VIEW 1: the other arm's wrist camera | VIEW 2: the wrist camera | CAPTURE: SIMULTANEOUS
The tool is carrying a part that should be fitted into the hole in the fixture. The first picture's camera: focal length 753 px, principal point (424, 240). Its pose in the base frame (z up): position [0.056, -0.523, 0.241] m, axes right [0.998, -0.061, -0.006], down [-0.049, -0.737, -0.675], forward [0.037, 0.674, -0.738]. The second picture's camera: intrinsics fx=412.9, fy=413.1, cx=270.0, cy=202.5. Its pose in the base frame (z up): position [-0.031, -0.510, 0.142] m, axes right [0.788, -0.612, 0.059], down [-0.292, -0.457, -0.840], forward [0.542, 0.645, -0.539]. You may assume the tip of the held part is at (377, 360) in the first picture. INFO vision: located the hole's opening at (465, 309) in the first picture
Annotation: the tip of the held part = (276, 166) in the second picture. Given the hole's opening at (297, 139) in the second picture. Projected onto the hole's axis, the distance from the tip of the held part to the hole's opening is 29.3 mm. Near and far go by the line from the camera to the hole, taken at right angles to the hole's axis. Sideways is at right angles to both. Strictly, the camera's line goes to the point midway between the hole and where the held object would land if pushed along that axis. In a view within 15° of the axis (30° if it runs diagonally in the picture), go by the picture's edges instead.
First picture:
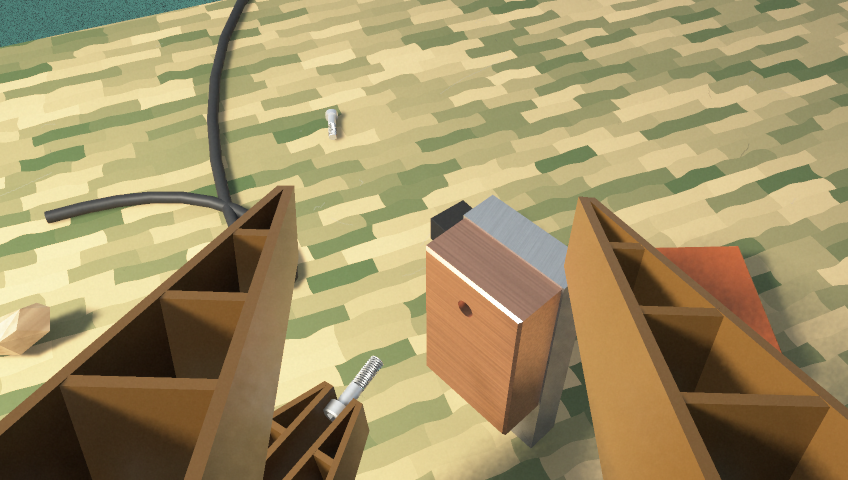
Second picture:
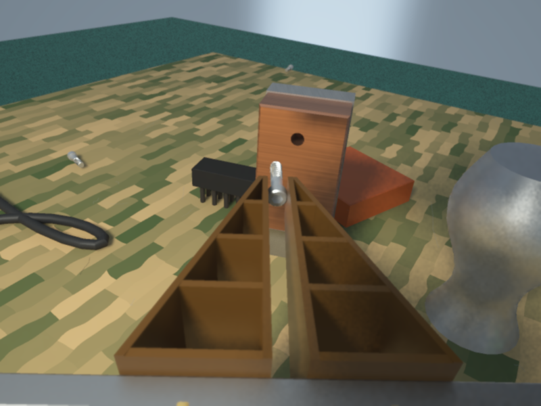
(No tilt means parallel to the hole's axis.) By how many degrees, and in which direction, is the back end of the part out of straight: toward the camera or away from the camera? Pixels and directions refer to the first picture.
2°, toward the camera
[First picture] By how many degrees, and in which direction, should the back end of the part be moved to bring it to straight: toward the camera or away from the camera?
2°, away from the camera
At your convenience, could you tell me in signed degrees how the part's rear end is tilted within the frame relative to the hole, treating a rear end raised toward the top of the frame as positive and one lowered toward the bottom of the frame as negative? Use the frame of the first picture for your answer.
-14°
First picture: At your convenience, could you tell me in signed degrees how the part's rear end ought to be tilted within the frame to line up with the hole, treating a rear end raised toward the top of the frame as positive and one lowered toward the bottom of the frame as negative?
+14°
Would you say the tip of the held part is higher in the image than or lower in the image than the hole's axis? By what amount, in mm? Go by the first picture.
3.4 mm higher
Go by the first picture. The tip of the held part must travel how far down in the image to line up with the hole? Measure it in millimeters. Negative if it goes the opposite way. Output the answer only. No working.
+3.4
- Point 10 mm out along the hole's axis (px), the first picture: (438, 329)
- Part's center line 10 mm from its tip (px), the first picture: (354, 390)
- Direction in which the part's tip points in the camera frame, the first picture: [0.55, -0.67, 0.50]
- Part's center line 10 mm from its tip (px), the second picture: (276, 182)
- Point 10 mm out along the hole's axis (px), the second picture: (293, 149)
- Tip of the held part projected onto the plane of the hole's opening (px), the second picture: (291, 133)
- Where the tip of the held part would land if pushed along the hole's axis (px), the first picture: (458, 298)
